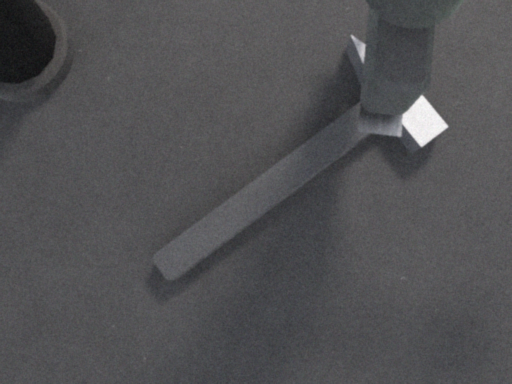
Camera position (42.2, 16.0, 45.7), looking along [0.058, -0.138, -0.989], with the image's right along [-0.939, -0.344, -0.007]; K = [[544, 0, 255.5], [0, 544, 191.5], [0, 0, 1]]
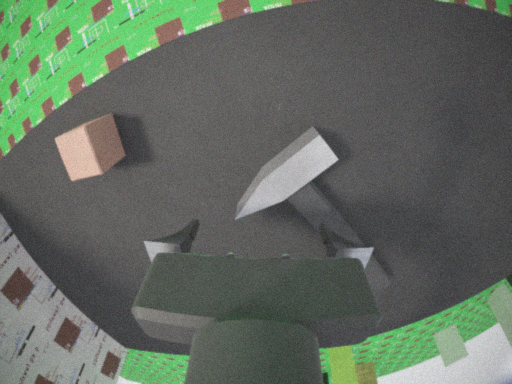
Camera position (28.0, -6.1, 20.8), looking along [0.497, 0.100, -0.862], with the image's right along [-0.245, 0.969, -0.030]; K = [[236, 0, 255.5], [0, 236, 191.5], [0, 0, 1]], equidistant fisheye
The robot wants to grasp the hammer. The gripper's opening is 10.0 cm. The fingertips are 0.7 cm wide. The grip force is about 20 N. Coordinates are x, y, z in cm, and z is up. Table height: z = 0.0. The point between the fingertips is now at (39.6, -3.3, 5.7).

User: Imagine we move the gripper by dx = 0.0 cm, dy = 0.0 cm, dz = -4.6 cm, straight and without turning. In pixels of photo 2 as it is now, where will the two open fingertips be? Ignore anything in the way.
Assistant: (209, 194) and (310, 197)

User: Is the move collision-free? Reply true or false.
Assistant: false

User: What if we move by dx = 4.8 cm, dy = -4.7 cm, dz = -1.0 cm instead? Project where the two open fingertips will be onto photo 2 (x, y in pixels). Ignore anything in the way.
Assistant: (152, 241) and (251, 247)

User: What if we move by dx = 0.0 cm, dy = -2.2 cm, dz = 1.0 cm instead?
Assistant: (170, 223) and (296, 228)

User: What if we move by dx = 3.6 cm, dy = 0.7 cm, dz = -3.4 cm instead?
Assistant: (209, 230) and (306, 232)

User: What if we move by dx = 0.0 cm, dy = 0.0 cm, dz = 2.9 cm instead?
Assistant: (190, 245) and (326, 249)
